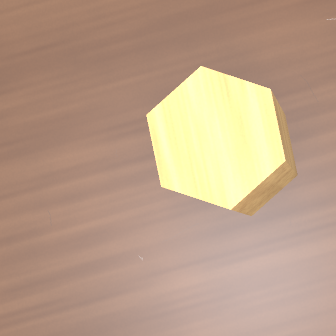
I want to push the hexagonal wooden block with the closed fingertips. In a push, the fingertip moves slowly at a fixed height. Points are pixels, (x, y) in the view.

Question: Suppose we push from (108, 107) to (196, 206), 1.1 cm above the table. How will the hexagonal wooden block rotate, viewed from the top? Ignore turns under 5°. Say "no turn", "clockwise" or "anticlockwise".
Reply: anticlockwise
